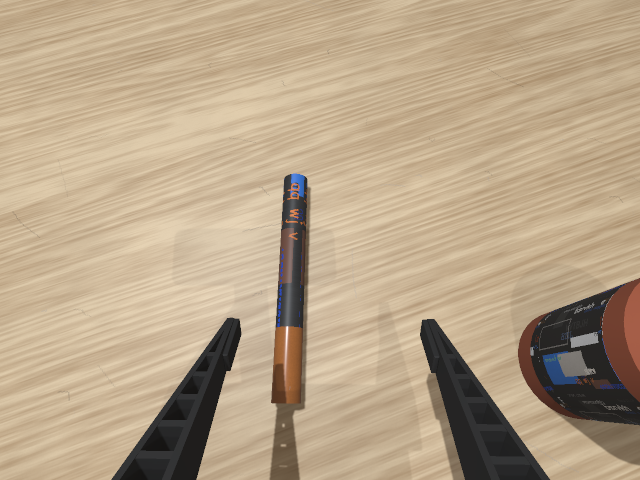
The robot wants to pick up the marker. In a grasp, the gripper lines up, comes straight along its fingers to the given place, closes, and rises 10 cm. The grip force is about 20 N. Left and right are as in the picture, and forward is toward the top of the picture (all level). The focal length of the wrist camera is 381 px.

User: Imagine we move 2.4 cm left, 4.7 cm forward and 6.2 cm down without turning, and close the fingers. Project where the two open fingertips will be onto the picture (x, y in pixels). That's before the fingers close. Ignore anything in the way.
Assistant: (230, 266) and (351, 266)

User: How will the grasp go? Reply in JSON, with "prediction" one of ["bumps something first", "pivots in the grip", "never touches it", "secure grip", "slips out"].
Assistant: {"prediction": "secure grip"}

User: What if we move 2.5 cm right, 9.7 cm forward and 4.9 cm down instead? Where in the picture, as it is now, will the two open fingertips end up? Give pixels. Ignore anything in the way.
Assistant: (309, 183) and (428, 183)

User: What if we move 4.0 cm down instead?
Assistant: (257, 338) and (403, 339)

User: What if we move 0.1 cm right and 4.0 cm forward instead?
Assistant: (248, 236) and (413, 236)

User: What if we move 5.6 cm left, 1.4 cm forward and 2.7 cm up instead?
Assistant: (77, 277) and (278, 277)

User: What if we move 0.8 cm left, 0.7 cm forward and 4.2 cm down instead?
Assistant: (243, 325) and (386, 326)

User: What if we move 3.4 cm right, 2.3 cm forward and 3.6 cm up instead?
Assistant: (319, 242) and (534, 242)
